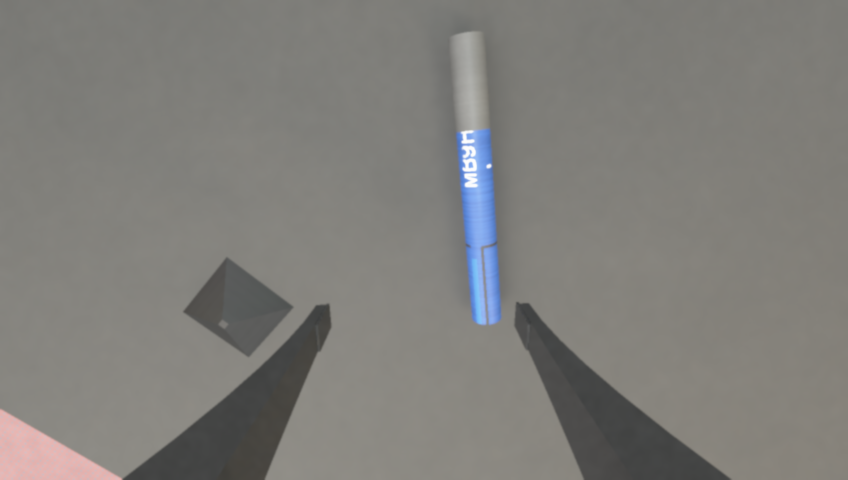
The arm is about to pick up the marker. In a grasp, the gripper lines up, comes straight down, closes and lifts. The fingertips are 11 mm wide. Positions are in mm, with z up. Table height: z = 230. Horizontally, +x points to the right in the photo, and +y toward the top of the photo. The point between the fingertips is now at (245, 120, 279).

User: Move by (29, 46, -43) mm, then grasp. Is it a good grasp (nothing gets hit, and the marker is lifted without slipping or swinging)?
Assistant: Yes

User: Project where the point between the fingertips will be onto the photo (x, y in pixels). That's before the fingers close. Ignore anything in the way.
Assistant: (480, 191)

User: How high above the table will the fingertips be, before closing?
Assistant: 5 mm
